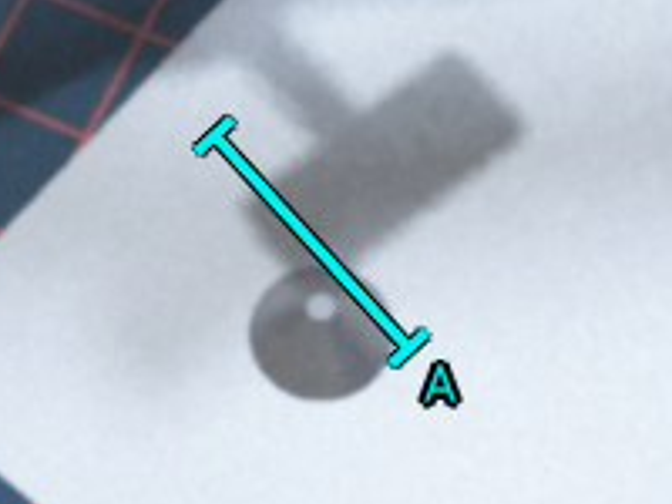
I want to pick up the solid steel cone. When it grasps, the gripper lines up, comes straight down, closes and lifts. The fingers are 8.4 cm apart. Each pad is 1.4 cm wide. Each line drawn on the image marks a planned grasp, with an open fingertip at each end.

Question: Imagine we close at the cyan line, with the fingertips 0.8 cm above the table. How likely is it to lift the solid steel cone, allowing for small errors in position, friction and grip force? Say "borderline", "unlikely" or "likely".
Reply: unlikely
